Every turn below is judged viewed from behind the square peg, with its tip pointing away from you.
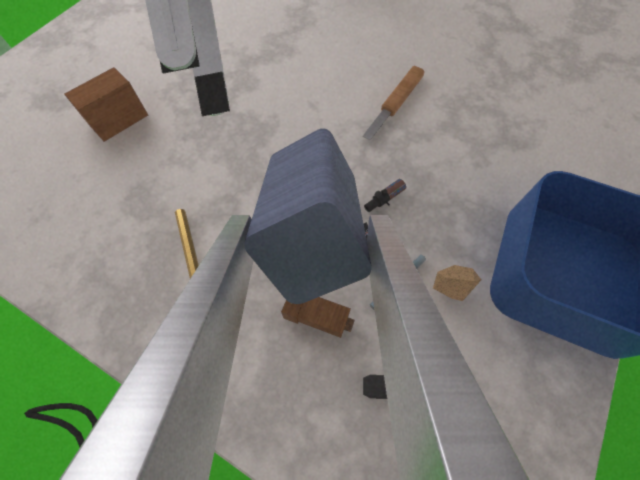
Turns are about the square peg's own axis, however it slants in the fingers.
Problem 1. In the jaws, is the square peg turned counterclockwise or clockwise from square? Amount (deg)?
29° counterclockwise
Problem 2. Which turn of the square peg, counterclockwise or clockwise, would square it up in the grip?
Clockwise
